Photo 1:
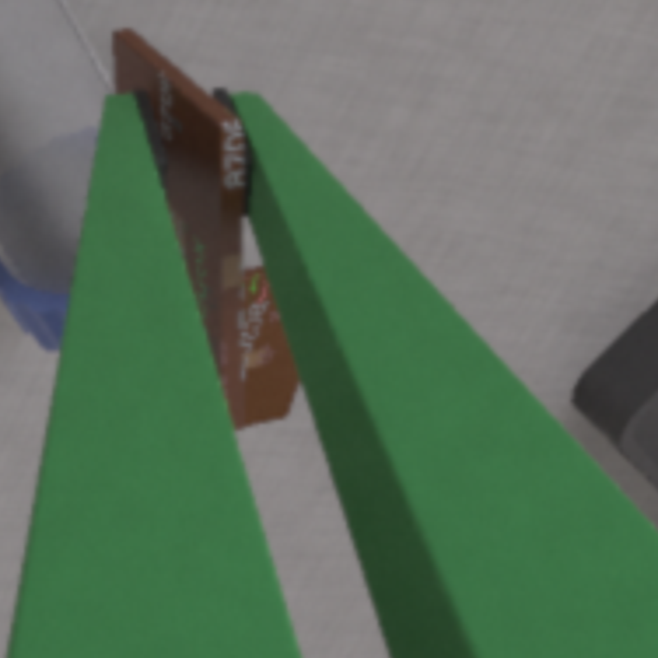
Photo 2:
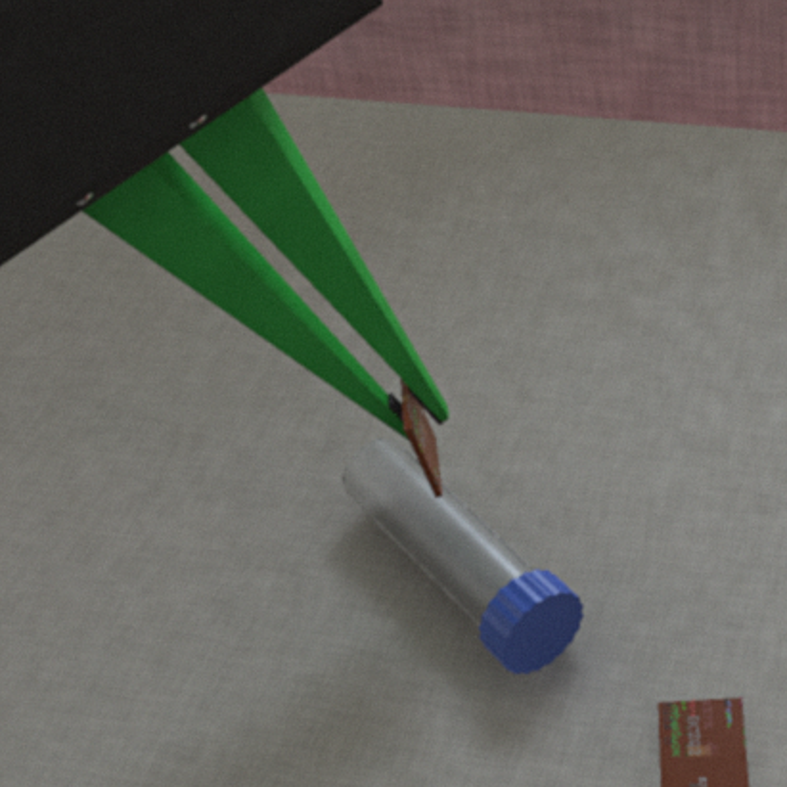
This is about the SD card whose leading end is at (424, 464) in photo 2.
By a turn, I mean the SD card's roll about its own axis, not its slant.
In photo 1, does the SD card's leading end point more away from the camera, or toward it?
away

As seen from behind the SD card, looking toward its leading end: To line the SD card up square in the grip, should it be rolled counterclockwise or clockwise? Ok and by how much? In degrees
clockwise, 16°
